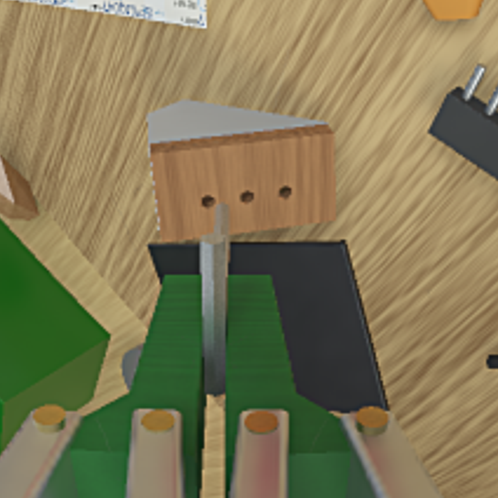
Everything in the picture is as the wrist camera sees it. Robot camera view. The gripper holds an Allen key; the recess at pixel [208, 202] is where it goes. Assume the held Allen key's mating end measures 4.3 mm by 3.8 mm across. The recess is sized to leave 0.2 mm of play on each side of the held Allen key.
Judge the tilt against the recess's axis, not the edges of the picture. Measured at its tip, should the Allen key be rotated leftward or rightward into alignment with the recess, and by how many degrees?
Leftward, 7°
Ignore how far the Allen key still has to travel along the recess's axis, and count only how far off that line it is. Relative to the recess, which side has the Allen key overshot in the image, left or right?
Right
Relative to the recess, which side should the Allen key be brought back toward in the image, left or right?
Left
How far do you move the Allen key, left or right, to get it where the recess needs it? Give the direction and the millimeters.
3.6 mm left
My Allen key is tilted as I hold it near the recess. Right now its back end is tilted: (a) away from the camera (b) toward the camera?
b
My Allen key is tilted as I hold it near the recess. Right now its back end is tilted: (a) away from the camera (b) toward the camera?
b
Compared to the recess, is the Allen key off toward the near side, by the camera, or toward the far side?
Toward the near side, 9.9 mm.
